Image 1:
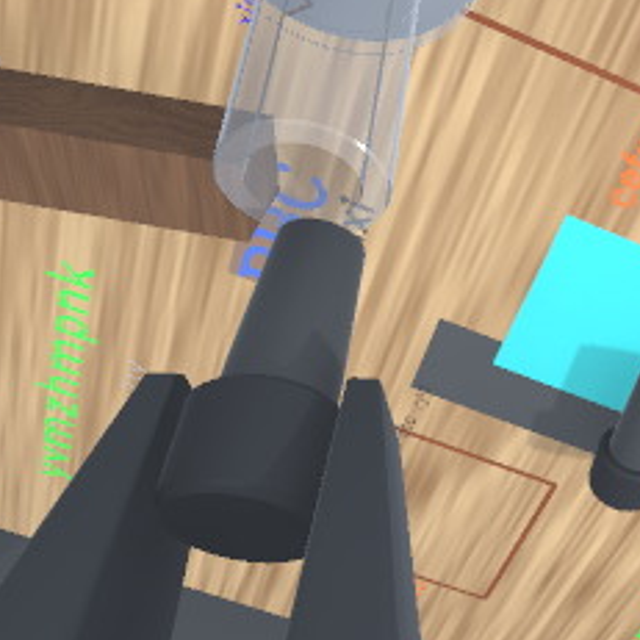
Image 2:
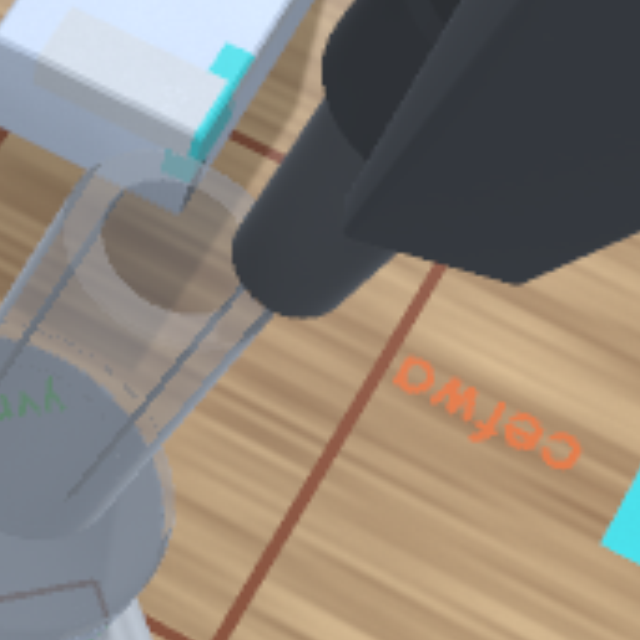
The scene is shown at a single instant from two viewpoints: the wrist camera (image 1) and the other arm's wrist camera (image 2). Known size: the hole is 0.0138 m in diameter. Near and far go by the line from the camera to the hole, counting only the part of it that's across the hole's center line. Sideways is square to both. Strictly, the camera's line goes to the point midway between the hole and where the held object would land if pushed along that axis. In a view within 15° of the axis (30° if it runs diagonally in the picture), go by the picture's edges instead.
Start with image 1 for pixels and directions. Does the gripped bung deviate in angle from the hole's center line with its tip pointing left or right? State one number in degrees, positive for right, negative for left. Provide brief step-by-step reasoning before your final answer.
Tip at (320, 247)
30 mm back along its center line: (261, 456)
If it were straight, that would be at (281, 459)
The difference has a component of 20.1 px left
At about 9.55 px/mm, that's 20.1 / 9.55 = 2.1 mm
Its back end leans asin(2.1 / 30) = 4° that way, so its tip points right
Final answer: +4

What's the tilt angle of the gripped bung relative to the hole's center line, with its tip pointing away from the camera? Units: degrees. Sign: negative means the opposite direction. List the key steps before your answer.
Tip at (320, 247)
30 mm back along its center line: (261, 456)
If it were straight, that would be at (281, 459)
The difference has a component of 0.3 px toward the camera
At about 4.2 px/mm, that's 0.3 / 4.2 = 0.1 mm
Its back end leans asin(0.1 / 30) = 0° that way
Final answer: 0

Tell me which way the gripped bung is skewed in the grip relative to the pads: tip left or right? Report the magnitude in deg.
2° right

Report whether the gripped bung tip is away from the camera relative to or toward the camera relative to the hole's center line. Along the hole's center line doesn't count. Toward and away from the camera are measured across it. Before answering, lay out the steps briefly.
Image 1: tip at (320, 247), hole at (303, 183)
Image 2: tip at (291, 262), hole at (177, 246)
Let g be the gap along the axis, d the offset away from image 1's camera, and s the offset to the right in image 1
s ≈ 3.4 mm
In image 1 it looks 7.3 mm out along the axis: 0.76 g + 0.65 d - 0.01 s = 7.3
In image 2 it looks 8.8 mm across the axis (right is positive): 1.0 d - 0.09 s = 8.8
Solving: g = 1.9 mm, d = 9.1 mm
Final answer: Away

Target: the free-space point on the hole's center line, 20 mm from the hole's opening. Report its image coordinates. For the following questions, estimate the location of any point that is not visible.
(275, 320)

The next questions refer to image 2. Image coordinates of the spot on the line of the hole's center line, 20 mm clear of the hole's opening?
(280, 106)

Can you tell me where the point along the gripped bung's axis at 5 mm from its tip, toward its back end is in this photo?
(316, 233)

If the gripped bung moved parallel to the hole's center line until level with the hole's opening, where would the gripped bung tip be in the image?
(282, 273)

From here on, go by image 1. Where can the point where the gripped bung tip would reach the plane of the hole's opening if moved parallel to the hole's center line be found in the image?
(322, 236)
